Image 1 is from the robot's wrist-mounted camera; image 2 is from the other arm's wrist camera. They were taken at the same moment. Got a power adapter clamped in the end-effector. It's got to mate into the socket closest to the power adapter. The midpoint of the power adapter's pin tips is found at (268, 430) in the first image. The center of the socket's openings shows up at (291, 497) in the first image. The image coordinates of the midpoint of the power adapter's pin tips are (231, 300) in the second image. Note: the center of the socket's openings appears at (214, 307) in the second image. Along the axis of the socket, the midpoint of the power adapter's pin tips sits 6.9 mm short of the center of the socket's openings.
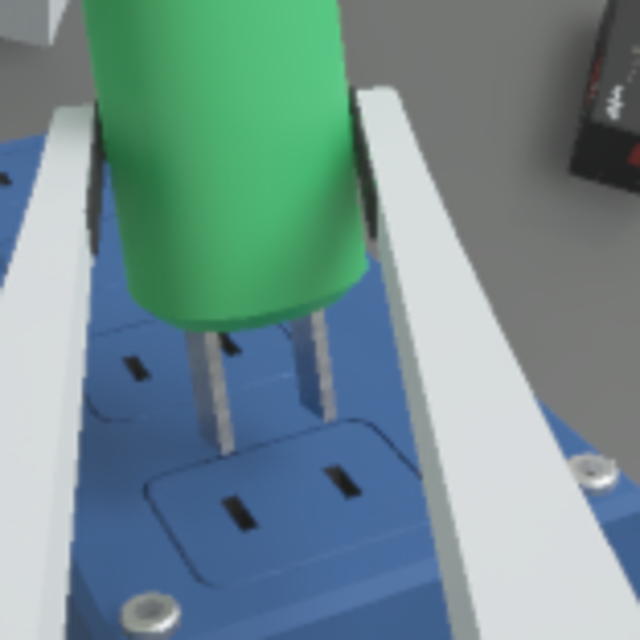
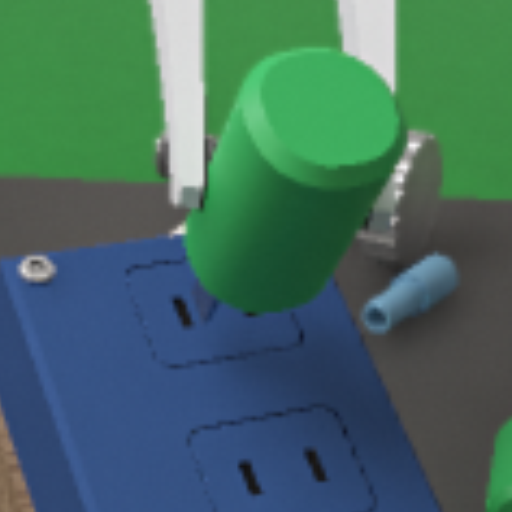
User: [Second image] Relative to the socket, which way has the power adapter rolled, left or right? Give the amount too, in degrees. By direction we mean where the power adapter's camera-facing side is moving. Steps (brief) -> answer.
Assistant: Across its tip, its midline runs from (196, 308) to (266, 292)
Matched to the socket, that would run from (195, 306) to (267, 294)
So it's rolled about 4° right
Answer: right, 4°

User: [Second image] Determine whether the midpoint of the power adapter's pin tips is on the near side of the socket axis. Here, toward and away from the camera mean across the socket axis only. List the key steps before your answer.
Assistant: The second image: tip at (231, 300), socket at (214, 307)
The first image: tip at (268, 430), socket at (291, 497)
Let g be the gap along the axis, d the offset away from the second image's camera, and s the offset to the right in the second image
s ≈ 2.7 mm
In the second image it looks 2.1 mm out along the axis: 0.64 g + 0.77 d - 0.01 s = 2.1
In the first image it looks 7.6 mm out along the axis: 0.82 g - 0.55 d + 0.14 s = 7.6
Solving: g = 6.8 mm, d = -2.9 mm
Answer: yes

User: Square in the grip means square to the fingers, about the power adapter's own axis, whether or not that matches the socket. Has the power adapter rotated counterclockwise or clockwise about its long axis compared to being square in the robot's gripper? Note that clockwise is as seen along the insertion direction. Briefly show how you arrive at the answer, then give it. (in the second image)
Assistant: Across its tip, its midline runs from (196, 308) to (266, 292)
Square in the fingers, that would run from (193, 294) to (269, 306)
So it's rolled about 23° counterclockwise
Answer: counterclockwise

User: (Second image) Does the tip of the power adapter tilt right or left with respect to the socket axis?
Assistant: left

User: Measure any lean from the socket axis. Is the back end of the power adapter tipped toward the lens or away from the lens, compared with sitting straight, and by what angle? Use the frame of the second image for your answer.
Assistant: Toward the lens, 7°

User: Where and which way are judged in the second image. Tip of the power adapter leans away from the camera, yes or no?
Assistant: Yes

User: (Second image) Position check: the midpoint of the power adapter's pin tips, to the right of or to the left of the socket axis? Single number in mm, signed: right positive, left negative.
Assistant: 2.7
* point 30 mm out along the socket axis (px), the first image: (270, 258)
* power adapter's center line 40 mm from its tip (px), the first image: (221, 83)
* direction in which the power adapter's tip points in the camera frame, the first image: [0.13, 0.95, 0.29]
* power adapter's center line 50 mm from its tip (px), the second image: (312, 142)
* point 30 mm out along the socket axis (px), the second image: (249, 200)
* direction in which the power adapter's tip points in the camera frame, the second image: [-0.26, 0.38, 0.88]
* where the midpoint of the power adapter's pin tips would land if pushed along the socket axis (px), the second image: (224, 323)
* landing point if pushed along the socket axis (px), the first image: (273, 481)

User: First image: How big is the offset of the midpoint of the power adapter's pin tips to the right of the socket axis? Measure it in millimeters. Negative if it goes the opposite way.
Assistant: -1.9
